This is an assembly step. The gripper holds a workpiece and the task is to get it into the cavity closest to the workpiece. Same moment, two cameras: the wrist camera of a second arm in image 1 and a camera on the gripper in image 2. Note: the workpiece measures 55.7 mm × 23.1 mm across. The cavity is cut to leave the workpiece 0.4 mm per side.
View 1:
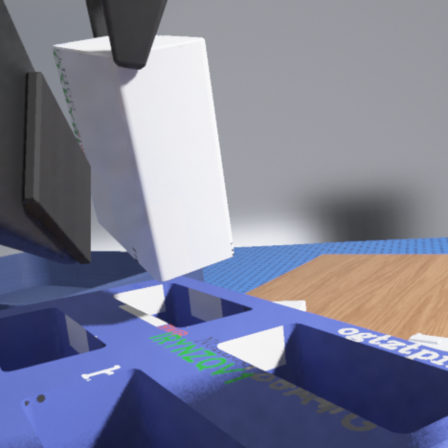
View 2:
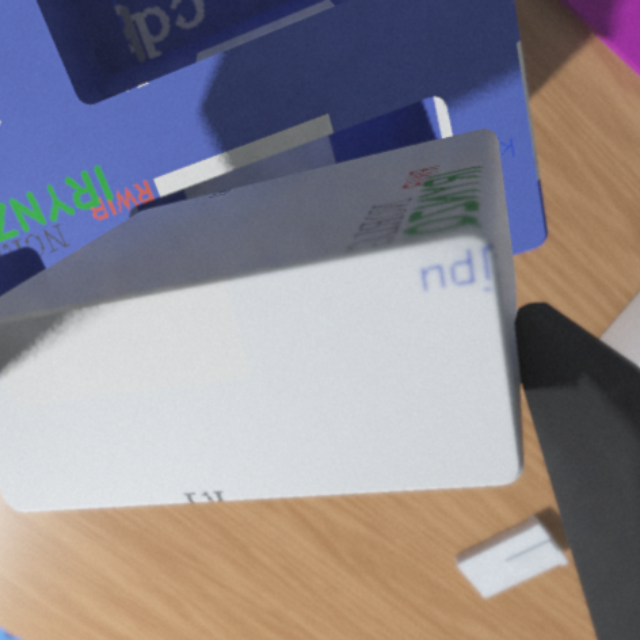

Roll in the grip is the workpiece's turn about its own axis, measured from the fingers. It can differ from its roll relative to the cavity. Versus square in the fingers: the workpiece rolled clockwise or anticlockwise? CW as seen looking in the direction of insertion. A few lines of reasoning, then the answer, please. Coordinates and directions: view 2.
Across its leading end, its midline runs from [296, 176] to [326, 314]
Square in the fingers, that would run from [312, 174] to [311, 315]
So it's rolled about 12° anticlockwise
=> Anticlockwise
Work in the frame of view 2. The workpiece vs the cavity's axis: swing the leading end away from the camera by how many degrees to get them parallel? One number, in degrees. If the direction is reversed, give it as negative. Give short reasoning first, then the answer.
Leading end at [312, 247]
50 mm back along its center line: [215, 378]
If it were straight, that would be at [355, 428]
The difference has a component of 66.8 px nearer to the camera
At about 8.31 px/mm, that's 66.8 / 8.31 = 8.0 mm
Its back end leans asin(8.0 / 50) = 9° that way, so its leading end points further from the camera
=> -9
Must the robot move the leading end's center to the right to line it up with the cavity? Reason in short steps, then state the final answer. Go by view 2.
Leading end at [312, 247], cavity at [295, 217]
Gap along the axis ≈ 20.4 mm
Pushed straight in, it lands at [302, 205]
Its miss has a component of 9.0 px to the right
Scale that way ≈ 5.78 px/mm
Offset = 9.0 / 5.78 = 1.6 mm
=> No
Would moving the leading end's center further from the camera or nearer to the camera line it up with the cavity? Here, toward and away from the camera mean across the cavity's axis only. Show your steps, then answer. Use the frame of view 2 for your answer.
View 2: leading end at [312, 247], cavity at [295, 217]
View 1: leading end at [159, 237], cavity at [175, 301]
Let g be the gap along the axis, d the offset away from view 2's camera, and s the offset to the right in view 2
s ≈ 1.6 mm
In view 2 it looks 5.0 mm out along the axis: 0.34 g + 0.94 d - 0.01 s = 5.0
In view 1 it looks 20.0 mm out along the axis: 0.97 g + 0.07 d + 0.22 s = 20.0
Solving: g = 20.4 mm, d = -2.0 mm
=> Further
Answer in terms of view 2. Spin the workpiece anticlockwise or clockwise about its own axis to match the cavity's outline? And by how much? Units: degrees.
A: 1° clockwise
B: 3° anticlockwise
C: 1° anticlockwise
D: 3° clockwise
B
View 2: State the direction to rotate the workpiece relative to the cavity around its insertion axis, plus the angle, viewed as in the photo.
counterclockwise, 3°
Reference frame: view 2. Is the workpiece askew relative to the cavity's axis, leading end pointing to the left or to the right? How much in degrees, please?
Right, 15°
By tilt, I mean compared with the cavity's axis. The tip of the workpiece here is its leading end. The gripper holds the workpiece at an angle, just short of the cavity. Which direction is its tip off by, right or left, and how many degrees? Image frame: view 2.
Right, 15 degrees
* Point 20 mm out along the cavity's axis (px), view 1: [167, 238]
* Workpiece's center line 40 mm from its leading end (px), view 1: [131, 103]
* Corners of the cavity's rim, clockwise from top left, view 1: [109, 295], [172, 282], [256, 309], [178, 328]
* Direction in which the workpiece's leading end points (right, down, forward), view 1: [0.11, 0.87, 0.48]
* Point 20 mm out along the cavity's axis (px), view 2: [304, 260]
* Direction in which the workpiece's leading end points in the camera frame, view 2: [0.36, -0.43, 0.83]
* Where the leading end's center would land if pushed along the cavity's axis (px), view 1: [167, 301]
